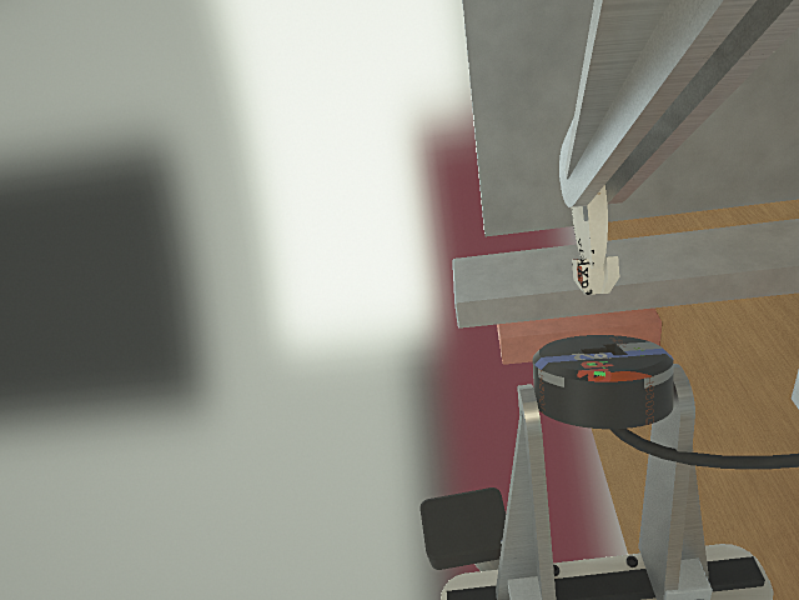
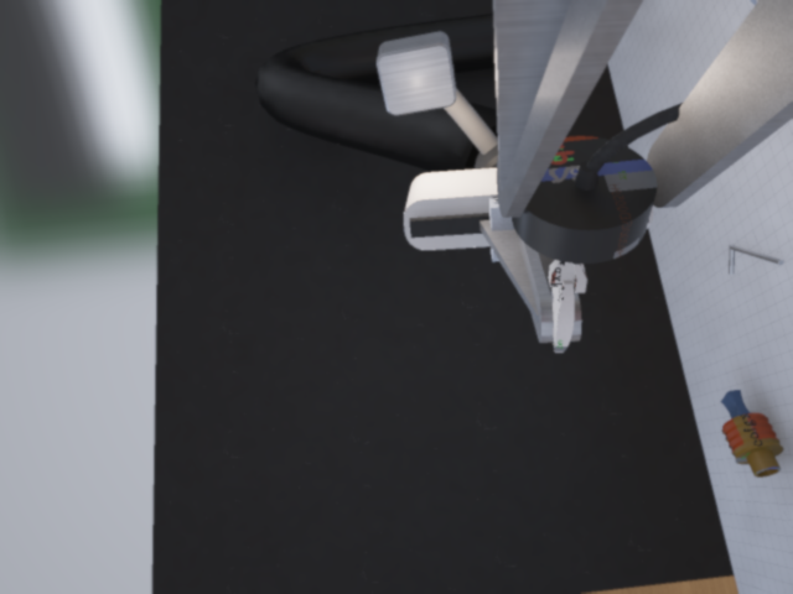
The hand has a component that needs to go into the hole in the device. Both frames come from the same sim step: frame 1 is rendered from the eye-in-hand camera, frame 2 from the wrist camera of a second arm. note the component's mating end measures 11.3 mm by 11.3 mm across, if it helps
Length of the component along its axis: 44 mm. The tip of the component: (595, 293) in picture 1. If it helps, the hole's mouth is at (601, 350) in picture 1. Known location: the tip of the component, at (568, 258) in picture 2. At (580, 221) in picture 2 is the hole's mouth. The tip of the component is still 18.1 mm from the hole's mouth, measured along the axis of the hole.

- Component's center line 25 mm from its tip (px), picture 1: (588, 209)
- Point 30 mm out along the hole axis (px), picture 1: (599, 253)
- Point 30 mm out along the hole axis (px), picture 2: (570, 282)
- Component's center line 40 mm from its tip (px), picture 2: (558, 337)
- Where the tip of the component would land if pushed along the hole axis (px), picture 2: (574, 220)
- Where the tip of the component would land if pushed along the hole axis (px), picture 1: (596, 351)
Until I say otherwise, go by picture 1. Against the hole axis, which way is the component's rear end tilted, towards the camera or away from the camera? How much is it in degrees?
Away, 6.2 degrees
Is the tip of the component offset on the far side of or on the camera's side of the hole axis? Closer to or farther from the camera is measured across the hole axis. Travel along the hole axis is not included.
Camera's side
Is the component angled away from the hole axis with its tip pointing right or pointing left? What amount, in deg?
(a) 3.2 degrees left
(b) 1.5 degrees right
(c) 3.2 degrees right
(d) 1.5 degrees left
c
